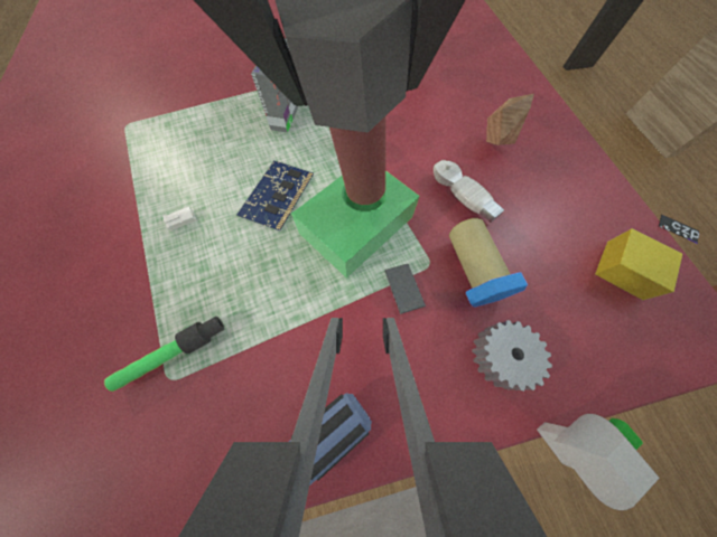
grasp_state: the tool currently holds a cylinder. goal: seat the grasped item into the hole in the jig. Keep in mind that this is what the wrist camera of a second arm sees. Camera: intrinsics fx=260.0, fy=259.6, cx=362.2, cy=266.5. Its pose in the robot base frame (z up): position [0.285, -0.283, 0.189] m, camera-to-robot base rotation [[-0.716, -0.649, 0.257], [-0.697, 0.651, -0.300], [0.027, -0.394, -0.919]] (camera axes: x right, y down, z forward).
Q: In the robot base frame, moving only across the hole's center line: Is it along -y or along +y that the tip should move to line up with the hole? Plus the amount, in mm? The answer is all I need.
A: -y, 4 mm
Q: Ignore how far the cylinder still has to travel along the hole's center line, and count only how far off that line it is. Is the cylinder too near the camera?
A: Yes
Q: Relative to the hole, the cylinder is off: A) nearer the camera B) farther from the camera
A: A
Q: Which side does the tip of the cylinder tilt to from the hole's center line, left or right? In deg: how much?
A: Right, 6°
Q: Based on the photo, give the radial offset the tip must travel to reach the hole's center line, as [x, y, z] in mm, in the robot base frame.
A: [4.3, -4.1, 0.0]
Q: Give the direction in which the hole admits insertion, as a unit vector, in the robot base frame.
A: [0.00, 0.00, -1.00]
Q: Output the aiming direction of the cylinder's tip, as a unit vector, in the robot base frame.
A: [0.01, -0.17, -0.99]
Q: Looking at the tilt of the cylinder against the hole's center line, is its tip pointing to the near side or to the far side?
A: Far side
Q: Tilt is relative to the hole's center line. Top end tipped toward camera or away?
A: toward
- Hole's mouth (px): [364, 193]
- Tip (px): [365, 186]
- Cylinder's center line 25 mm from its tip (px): [362, 163]
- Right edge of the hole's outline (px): [385, 194]
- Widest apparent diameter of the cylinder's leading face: 40 px
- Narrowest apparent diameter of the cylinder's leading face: 35 px
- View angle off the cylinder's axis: 33°
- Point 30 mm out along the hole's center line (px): [366, 163]
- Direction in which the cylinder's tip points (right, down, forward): [0.09, 0.27, 0.96]
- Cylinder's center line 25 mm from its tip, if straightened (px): [367, 159]
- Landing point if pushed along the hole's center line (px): [365, 199]
